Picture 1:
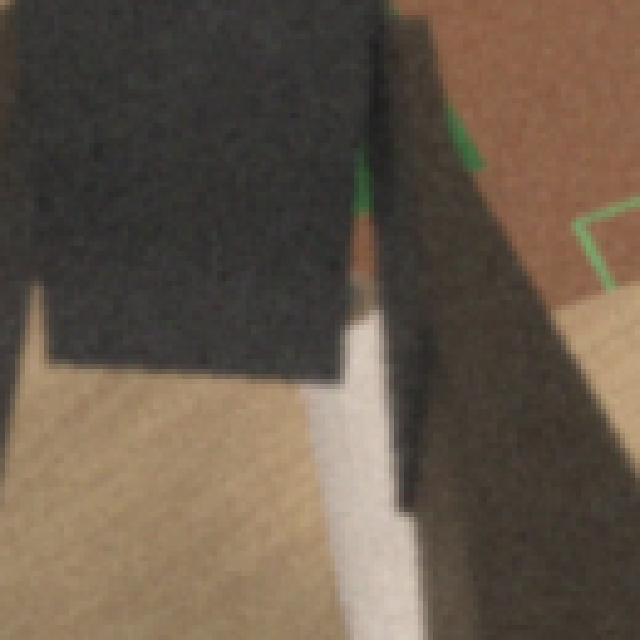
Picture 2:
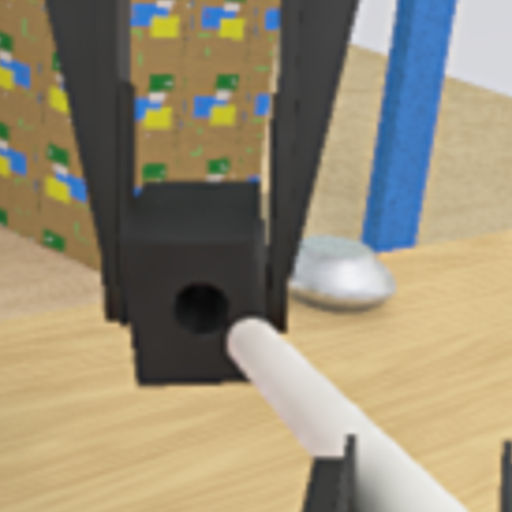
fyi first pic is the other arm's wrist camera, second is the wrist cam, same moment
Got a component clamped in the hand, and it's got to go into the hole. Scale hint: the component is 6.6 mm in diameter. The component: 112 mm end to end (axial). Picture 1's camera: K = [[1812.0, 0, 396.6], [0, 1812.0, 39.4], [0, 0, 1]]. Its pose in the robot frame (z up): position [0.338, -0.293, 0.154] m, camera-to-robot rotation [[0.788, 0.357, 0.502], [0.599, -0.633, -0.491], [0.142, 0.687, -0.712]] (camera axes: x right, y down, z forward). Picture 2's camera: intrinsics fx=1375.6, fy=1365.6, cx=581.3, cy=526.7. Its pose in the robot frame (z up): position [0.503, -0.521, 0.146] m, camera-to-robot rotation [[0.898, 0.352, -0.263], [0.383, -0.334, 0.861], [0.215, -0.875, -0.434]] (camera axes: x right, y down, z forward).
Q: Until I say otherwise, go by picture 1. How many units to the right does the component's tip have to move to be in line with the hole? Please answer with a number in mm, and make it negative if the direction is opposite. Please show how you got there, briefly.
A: Tip at (335, 299), hole at (231, 258)
Gap along the axis ≈ 6.7 mm
Pushed straight in, it lands at (339, 234)
Its miss has a component of 107.3 px to the right
Scale that way ≈ 15.22 px/mm
Offset = 107.3 / 15.22 = 7.0 mm
Answer: -7.0

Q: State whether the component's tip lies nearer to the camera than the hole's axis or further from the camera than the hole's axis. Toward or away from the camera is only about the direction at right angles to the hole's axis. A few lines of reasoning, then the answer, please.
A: Picture 1: tip at (335, 299), hole at (231, 258)
Picture 2: tip at (252, 343), hole at (201, 310)
Let g be the gap along the axis, d the offset away from picture 1's camera, and s the offset to the right in picture 1
s ≈ 7.0 mm
In picture 1 it looks 2.9 mm out along the axis: 0.66 g - 0.75 d + 0.03 s = 2.9
In picture 2 it looks 2.8 mm out along the axis: 0.31 g + 0.93 d - 0.22 s = 2.8
Solving: g = 6.8 mm, d = 2.4 mm
Answer: Further

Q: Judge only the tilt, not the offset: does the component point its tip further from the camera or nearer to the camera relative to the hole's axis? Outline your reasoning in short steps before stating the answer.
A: Tip at (335, 299)
30 mm back along its center line: (383, 598)
If it were straight, that would be at (318, 545)
The difference has a component of 58.7 px nearer to the camera
At about 11.23 px/mm, that's 58.7 / 11.23 = 5.2 mm
Its rear end leans asin(5.2 / 30) = 10° that way, so its tip points further from the camera
Answer: Further
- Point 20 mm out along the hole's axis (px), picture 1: (229, 442)
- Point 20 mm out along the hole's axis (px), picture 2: (191, 357)
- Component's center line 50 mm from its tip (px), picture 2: (319, 415)
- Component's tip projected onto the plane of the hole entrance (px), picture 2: (254, 327)
